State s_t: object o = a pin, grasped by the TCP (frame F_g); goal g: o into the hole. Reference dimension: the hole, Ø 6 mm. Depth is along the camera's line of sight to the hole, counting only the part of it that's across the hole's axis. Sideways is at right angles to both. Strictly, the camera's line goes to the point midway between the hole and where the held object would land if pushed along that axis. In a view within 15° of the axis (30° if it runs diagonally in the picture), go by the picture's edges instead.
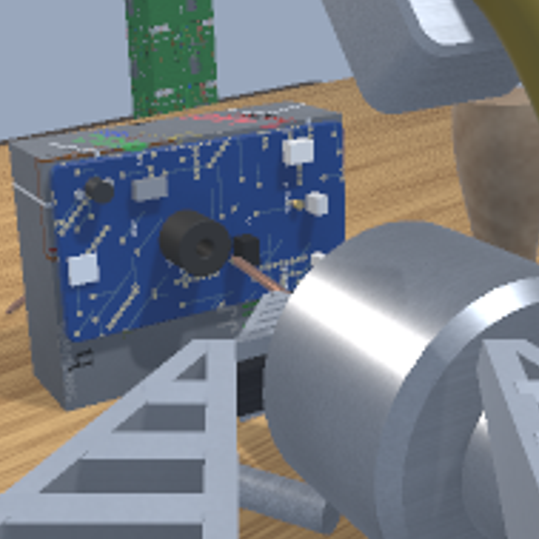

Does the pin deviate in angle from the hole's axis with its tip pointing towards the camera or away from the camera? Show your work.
Tip at (231, 256)
20 mm back along its center line: (262, 278)
If it were straight, that would be at (262, 272)
The difference has a component of 3.1 px away from the camera
At about 2.67 px/mm, that's 3.1 / 2.67 = 1.2 mm
Its rear end leans asin(1.2 / 20) = 3° that way, so its tip points towards the camera
Answer: towards
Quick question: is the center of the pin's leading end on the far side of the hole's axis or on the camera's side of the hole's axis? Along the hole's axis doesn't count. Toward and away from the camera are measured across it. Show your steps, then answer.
Tip at (231, 256), hole at (205, 248)
Gap along the axis ≈ 6.5 mm
Pushed straight in, it lands at (221, 251)
Its miss has a component of 15.7 px away from the camera
Scale that way ≈ 2.59 px/mm
Offset = 15.7 / 2.59 = 6.1 mm
Answer: far side
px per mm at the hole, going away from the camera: 2.6
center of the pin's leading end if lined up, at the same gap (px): (214, 253)
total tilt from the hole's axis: 6 degrees
